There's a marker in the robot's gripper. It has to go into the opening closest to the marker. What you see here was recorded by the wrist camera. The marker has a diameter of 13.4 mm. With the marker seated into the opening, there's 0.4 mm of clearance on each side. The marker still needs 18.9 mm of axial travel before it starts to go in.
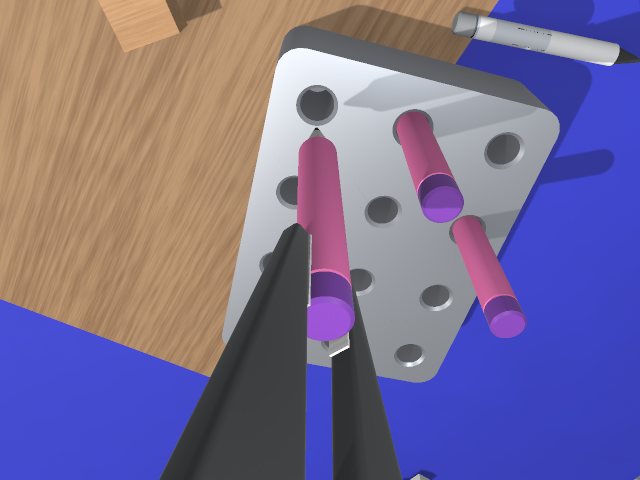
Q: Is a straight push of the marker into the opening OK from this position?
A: No. Move the marker 2.7 mm nearer to the camera. Then push it straight in.
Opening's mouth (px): x=317, y=105
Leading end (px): x=316, y=128
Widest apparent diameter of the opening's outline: 34 px
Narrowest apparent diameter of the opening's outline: 33 px
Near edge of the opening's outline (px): x=317, y=88
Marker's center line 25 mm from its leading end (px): x=317, y=157
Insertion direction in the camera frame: [0.00, -0.54, 0.84]
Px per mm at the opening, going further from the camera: 2.4
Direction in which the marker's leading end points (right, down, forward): [-0.02, -0.56, 0.83]
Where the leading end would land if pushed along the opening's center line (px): x=316, y=112
